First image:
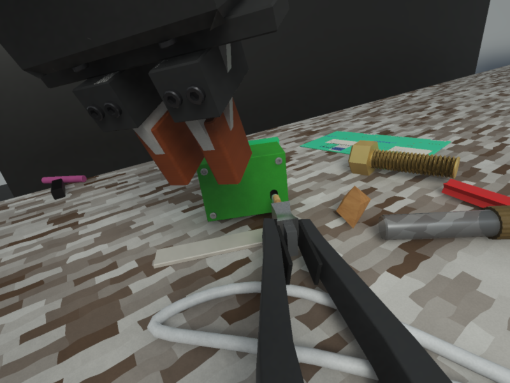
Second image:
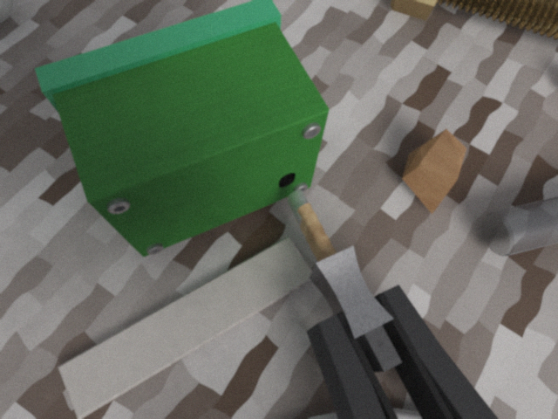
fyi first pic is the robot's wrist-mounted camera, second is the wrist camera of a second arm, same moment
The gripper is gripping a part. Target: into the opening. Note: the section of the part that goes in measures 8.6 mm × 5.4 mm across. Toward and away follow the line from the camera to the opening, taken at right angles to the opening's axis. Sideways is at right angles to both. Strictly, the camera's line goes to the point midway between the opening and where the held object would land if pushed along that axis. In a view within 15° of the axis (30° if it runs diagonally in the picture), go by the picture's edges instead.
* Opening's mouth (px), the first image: (274, 195)
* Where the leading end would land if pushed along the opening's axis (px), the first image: (273, 195)
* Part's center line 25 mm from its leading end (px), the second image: (328, 261)

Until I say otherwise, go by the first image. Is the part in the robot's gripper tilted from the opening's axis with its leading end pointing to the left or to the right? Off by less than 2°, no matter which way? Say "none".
none
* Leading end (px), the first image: (275, 198)
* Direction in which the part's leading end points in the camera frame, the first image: [-0.07, -0.41, 0.91]

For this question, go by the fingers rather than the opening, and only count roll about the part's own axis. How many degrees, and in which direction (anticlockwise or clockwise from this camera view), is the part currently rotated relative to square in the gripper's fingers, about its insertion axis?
10.5°, anticlockwise

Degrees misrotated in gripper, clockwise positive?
-10.5°
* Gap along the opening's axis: 6.2 mm
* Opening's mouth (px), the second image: (287, 180)
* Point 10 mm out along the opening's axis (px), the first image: (276, 200)
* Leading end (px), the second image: (294, 196)
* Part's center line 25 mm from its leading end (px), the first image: (281, 214)
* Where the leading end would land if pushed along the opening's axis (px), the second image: (286, 180)
